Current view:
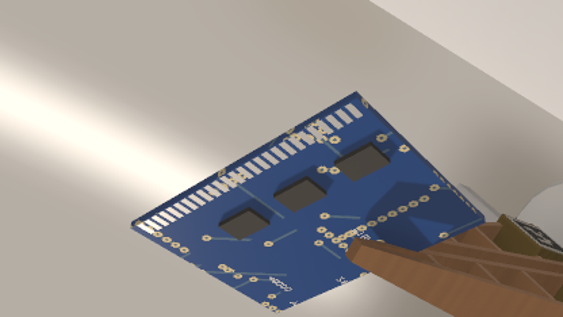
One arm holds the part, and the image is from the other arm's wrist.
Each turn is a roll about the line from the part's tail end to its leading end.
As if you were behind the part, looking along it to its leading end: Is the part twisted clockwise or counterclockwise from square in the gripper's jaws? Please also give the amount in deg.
30° counterclockwise

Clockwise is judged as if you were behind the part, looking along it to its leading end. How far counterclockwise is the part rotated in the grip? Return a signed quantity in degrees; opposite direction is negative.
30

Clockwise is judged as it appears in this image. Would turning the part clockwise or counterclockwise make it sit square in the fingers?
Counterclockwise
